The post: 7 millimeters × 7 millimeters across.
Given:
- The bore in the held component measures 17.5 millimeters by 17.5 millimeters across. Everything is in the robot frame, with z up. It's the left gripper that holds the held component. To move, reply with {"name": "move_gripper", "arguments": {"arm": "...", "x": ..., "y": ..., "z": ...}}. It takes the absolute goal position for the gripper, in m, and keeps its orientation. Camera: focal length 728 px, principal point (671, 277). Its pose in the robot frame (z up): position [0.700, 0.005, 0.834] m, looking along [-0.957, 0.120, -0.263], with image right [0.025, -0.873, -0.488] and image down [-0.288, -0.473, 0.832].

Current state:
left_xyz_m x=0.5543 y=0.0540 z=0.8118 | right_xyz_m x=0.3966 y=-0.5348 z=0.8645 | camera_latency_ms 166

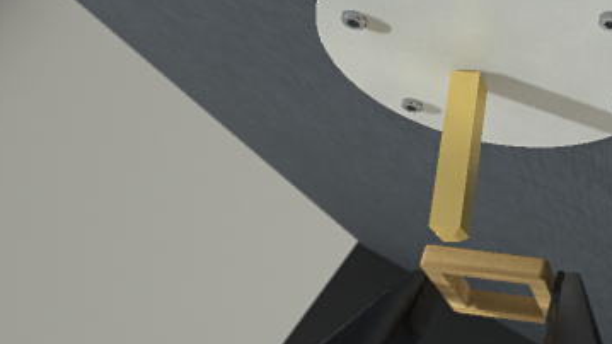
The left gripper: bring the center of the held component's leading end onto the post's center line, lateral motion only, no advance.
{"name": "move_gripper", "arguments": {"arm": "left", "x": 0.5451, "y": 0.0669, "z": 0.8188}}
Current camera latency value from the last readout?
166 ms
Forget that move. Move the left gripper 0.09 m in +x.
{"name": "move_gripper", "arguments": {"arm": "left", "x": 0.6443, "y": 0.0540, "z": 0.8118}}
